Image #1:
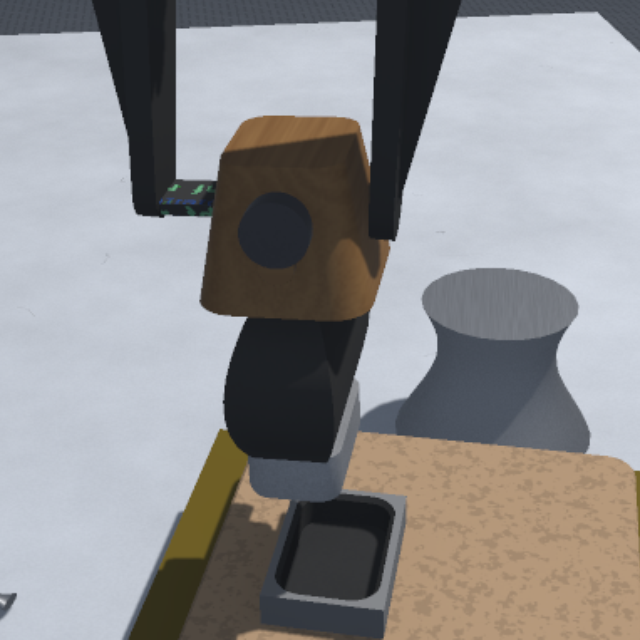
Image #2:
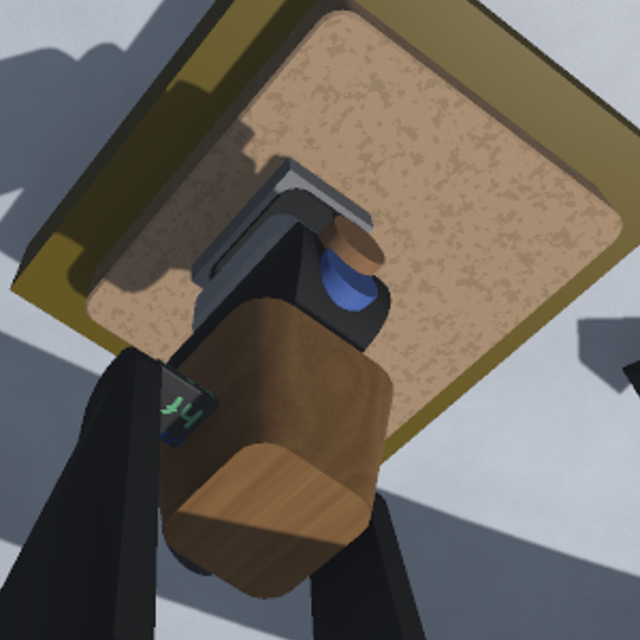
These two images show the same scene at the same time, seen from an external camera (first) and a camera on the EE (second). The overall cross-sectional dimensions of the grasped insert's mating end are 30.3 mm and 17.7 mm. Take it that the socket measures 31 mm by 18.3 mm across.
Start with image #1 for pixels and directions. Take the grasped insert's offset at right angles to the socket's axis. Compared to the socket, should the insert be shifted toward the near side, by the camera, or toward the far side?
Toward the near side, 3.2 mm.
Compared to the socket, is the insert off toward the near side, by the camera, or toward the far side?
Toward the far side, 3.2 mm.
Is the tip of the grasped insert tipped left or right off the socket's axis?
Right
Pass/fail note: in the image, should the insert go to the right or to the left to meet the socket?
To the right
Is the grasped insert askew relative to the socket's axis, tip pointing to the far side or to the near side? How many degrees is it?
Near side, 1°
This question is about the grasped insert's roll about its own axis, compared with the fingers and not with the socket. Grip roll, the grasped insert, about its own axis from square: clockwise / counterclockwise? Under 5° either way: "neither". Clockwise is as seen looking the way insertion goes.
neither
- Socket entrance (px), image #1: (336, 543)
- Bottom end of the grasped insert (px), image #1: (307, 456)
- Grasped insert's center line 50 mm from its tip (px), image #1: (295, 220)
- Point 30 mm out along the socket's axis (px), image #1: (337, 413)
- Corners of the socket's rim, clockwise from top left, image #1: (305, 492), (393, 501), (372, 599), (275, 588)
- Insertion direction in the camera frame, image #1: [0.02, 0.91, 0.42]
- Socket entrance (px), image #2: (279, 255)
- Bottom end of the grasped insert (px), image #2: (266, 278)
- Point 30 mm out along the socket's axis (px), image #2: (285, 336)
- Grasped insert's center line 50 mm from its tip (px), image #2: (265, 448)
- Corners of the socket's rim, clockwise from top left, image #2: (292, 184), (357, 230), (268, 320), (205, 279)
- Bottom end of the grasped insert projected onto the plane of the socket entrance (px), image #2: (264, 233)
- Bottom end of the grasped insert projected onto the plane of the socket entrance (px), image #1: (307, 532)
